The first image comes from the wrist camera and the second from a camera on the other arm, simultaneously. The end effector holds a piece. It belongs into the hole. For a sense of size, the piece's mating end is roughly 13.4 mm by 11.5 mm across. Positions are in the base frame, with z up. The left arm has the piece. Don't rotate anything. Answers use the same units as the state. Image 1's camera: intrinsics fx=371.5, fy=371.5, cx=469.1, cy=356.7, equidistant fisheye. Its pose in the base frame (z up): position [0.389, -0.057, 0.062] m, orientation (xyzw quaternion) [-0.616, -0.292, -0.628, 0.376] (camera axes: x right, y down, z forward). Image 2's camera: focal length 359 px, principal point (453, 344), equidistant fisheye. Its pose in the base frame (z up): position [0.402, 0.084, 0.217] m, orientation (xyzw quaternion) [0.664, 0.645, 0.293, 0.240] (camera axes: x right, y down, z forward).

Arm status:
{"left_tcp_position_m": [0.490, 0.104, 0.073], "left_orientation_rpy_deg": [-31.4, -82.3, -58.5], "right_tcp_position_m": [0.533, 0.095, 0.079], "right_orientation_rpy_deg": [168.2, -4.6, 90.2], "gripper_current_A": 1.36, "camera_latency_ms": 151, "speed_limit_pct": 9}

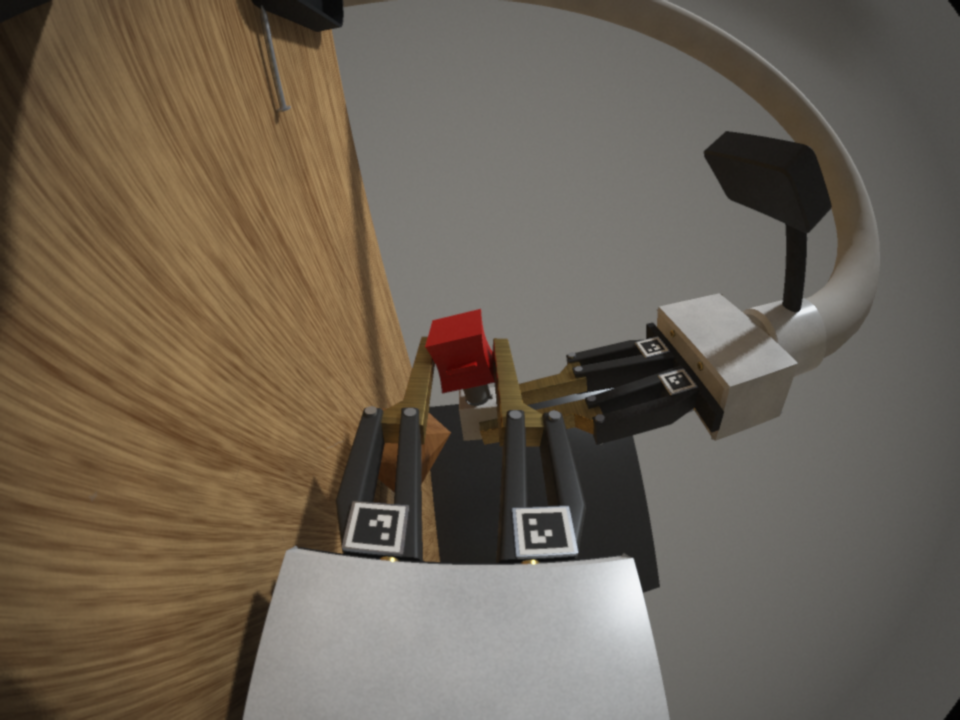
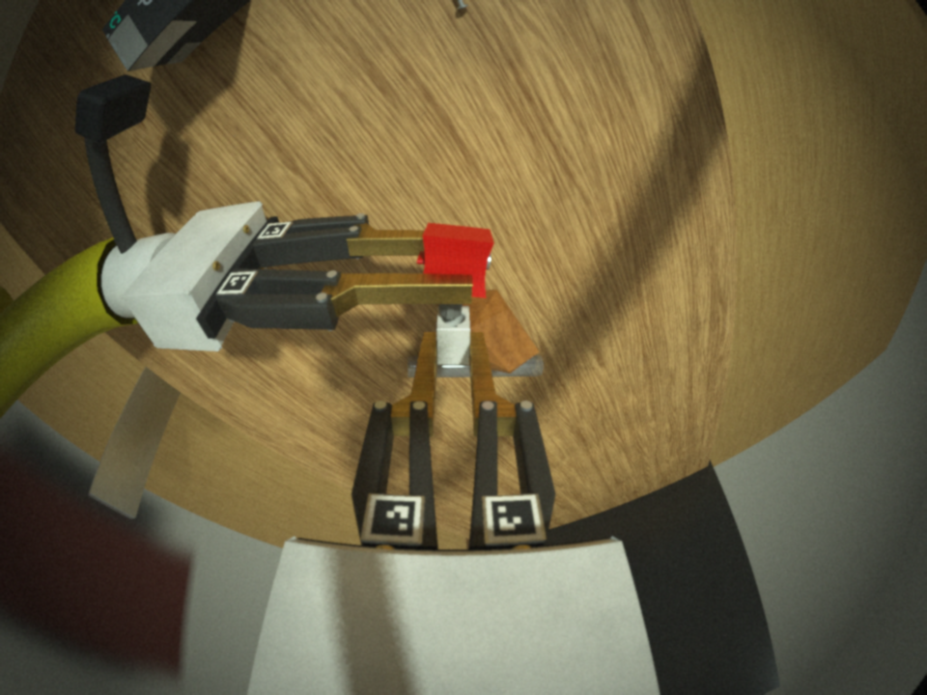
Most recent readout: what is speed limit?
9%
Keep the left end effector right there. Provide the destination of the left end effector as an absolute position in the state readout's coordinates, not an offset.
[0.490, 0.104, 0.073]
